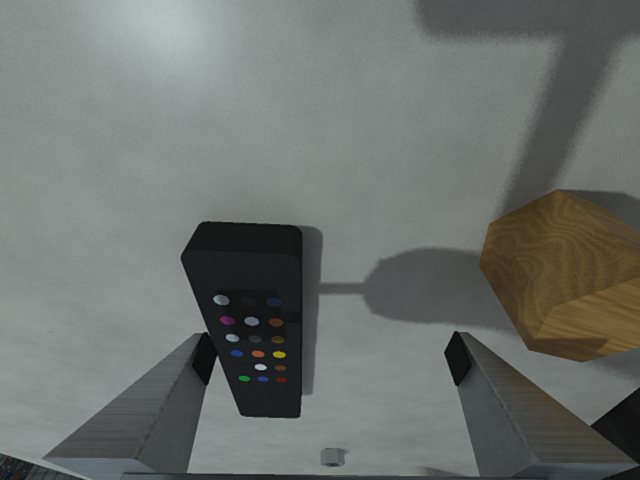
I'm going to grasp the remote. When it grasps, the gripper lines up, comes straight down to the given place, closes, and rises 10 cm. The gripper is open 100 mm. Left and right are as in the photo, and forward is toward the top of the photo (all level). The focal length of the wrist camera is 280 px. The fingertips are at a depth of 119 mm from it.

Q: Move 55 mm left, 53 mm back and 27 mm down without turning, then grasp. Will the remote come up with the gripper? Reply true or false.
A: true
